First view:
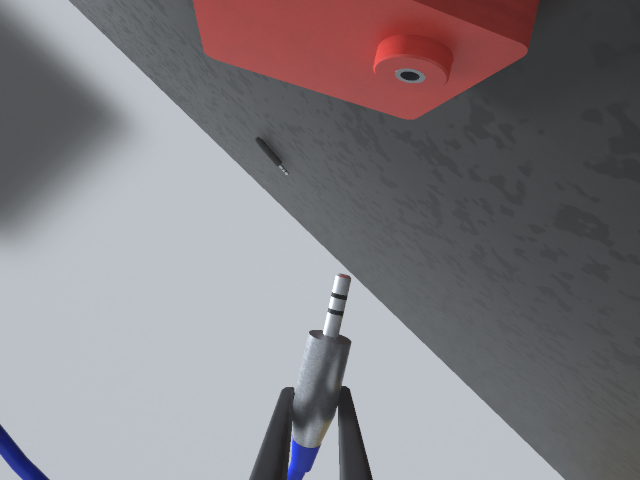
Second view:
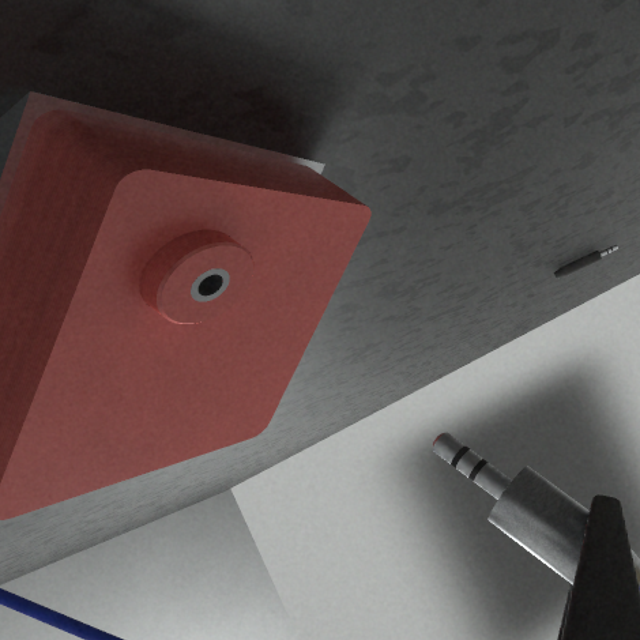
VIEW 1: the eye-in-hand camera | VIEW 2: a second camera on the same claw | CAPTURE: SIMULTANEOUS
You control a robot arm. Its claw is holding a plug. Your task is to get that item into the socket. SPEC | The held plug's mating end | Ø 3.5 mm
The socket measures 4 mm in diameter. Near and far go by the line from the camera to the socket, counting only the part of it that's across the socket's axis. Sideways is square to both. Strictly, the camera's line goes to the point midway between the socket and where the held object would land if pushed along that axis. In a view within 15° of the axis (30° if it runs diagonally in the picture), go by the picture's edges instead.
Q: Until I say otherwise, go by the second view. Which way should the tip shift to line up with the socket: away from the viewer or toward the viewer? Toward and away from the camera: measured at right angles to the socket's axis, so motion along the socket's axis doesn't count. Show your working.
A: The second view: tip at (437, 439), socket at (210, 285)
The first view: tip at (344, 274), socket at (410, 75)
Let g be the gap along the axis, d the offset away from the second view's camera, and s the offset downward in the second view
s ≈ -1.9 mm
In the second view it looks 37.2 mm out along the axis: 0.77 g + 0.63 d + 0.01 s = 37.2
In the first view it looks -4.5 mm across the axis (right is positive): -0.79 d - 0.62 s = -4.5
Solving: g = 42.5 mm, d = 7.2 mm
=> toward
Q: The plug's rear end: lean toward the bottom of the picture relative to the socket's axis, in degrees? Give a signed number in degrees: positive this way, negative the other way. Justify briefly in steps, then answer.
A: Tip at (437, 439)
20 mm back along its center line: (540, 516)
If it were straight, that would be at (540, 516)
The difference has a component of 0.0 px toward the top of the picture
At about 7.07 px/mm, that's 0.0 / 7.07 = 0.0 mm
Its rear end leans asin(0.0 / 20) = 0° that way
=> 0
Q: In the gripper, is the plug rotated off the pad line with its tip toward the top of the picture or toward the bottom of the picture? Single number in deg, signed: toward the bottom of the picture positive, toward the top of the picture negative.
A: -14
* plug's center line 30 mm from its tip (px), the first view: (314, 407)
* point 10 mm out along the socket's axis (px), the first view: (398, 124)
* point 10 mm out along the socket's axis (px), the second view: (256, 319)
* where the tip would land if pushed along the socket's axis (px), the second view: (244, 295)
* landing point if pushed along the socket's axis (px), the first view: (386, 84)
